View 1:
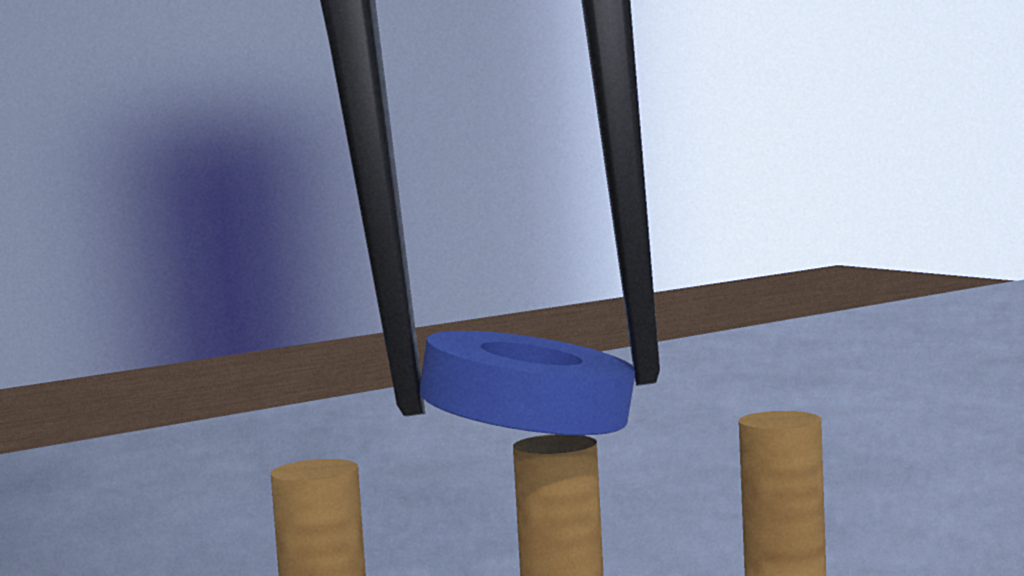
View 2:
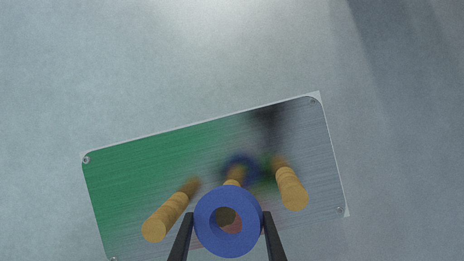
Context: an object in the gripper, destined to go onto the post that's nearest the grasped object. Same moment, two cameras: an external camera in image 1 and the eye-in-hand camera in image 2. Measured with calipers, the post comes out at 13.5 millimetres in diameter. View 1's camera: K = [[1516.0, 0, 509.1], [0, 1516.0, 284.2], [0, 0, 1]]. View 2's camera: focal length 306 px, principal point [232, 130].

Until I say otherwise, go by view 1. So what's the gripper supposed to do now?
Swing the object's tail end 11.7° to the left, pivoting on its leading end. Shift the object 4.7 mm to the right. Then slide it straight on.

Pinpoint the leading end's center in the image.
[523, 407]

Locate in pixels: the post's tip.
[554, 443]

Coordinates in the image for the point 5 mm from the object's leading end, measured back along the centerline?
[527, 377]

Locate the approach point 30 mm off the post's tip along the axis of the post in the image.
[544, 257]

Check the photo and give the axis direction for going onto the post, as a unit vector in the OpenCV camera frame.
[0.06, 0.99, 0.12]

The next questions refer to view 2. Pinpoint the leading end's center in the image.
[230, 217]

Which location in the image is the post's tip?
[222, 214]

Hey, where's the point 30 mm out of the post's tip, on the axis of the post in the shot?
[214, 237]

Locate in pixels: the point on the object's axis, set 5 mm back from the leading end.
[227, 220]

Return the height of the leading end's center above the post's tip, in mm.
6.3 mm

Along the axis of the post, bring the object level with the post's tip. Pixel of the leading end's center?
[231, 213]

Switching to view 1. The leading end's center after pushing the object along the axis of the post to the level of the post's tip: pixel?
[525, 446]

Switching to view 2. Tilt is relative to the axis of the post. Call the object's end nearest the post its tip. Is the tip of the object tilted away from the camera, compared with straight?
No

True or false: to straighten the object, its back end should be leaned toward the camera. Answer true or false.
true
